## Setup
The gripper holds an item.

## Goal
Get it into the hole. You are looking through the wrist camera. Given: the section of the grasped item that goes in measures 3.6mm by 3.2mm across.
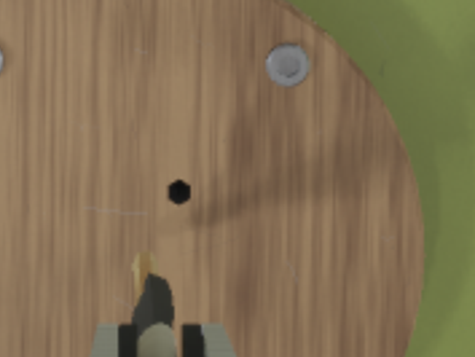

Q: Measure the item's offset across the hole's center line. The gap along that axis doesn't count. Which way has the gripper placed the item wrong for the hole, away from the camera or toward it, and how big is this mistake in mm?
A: Away from the camera, 7 mm.
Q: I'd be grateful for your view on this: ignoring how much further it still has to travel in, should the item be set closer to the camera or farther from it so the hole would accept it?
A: closer
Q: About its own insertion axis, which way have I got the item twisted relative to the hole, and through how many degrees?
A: Clockwise, through 20 degrees.
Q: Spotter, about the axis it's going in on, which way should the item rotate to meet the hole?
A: Counterclockwise
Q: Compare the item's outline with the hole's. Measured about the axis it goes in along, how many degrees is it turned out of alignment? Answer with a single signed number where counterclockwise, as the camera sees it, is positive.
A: -20 degrees
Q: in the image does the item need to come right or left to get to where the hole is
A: right
